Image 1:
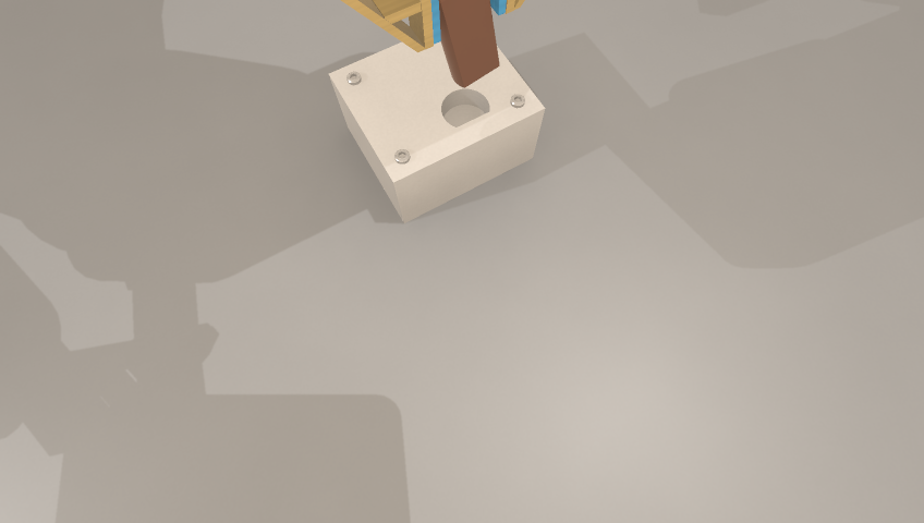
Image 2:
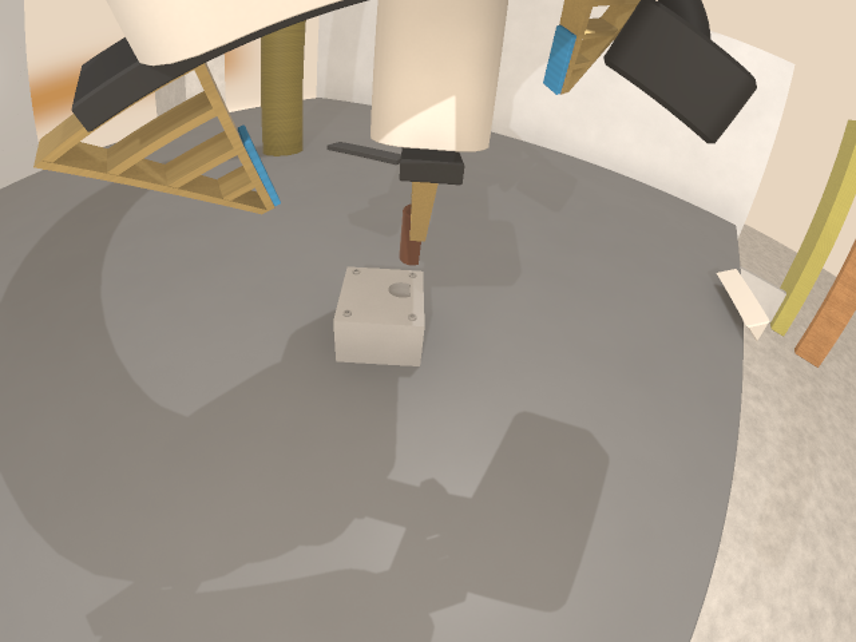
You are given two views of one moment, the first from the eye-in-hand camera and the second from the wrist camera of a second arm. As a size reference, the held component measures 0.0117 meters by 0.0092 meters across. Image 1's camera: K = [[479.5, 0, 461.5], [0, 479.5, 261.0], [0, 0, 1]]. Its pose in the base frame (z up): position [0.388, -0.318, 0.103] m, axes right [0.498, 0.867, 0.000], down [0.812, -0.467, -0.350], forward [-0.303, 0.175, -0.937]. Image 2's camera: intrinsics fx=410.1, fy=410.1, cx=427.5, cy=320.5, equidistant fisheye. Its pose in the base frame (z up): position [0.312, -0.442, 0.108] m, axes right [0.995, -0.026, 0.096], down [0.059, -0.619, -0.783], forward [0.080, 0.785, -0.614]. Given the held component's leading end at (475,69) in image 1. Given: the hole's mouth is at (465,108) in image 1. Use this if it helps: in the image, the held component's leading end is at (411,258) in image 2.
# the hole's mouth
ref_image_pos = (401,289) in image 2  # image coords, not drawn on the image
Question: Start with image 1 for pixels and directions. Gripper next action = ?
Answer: Swing the held component's upper end 10 degrees to the right and 6 degrees away from the viewer, pivoting on its bottom. Move the held component 2.2 mm to the left and 2.7 mm away from the viewer. Then guide it straight in.
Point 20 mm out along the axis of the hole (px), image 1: (466,53)
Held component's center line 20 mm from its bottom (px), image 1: (460,5)
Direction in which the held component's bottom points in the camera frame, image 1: [0.17, 0.24, 0.95]
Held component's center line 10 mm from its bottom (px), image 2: (413,241)
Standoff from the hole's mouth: 17.9 mm
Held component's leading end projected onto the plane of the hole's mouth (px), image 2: (408,289)
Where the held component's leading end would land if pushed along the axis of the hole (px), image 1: (473,116)

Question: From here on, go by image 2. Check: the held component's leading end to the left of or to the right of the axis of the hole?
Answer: Right
